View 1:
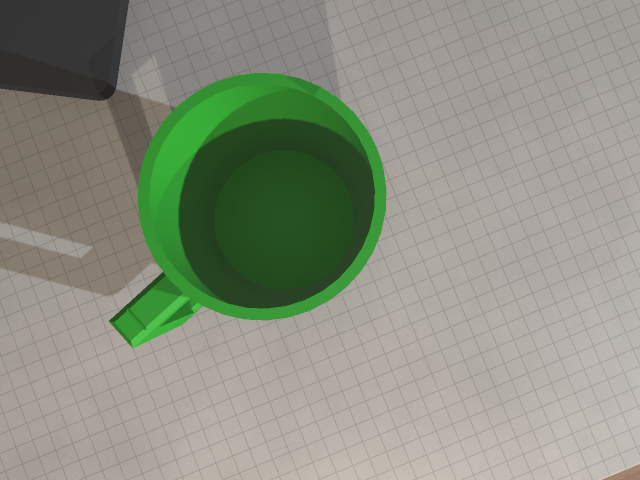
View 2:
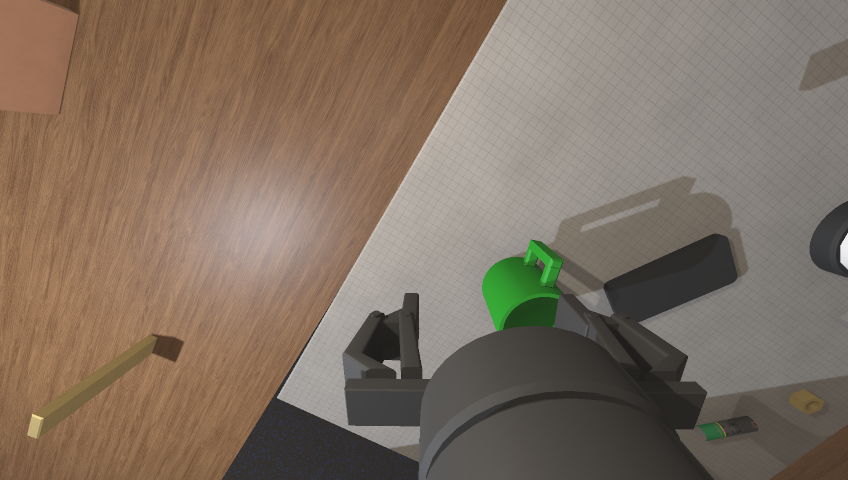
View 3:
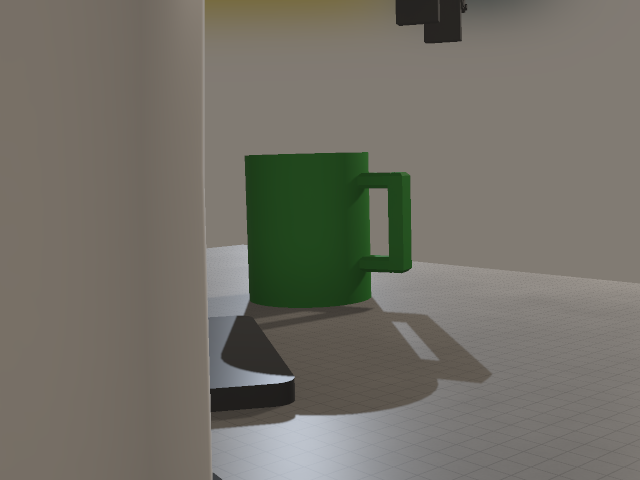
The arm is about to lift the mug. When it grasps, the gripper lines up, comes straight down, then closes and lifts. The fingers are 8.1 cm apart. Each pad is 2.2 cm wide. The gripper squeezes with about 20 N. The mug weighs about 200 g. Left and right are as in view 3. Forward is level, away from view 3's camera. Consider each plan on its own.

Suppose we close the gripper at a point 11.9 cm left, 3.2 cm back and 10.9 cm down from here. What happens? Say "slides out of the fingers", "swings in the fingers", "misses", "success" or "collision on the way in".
slides out of the fingers

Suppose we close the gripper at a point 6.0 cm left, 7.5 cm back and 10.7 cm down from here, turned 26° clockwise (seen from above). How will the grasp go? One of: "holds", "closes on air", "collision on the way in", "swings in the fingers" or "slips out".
holds

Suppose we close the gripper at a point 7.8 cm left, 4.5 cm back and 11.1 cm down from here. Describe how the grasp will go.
It's held firmly, and lifts cleanly.

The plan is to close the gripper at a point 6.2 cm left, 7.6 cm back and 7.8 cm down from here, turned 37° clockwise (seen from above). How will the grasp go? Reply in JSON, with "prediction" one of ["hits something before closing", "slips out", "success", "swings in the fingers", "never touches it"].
{"prediction": "slips out"}

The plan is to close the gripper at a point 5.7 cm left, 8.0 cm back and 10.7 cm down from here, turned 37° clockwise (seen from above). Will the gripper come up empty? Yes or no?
No

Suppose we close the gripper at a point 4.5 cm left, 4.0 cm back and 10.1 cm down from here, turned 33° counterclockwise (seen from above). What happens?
A finger hits the mug on the way in.

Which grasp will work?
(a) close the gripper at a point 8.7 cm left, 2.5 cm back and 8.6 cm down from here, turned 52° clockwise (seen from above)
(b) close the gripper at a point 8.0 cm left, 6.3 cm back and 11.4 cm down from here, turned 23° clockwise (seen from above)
(a)

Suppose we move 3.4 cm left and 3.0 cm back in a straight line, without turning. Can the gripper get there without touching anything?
Yes.

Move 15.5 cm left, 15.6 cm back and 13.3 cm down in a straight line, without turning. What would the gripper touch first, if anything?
The mug

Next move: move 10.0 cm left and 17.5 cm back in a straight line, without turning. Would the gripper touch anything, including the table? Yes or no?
No
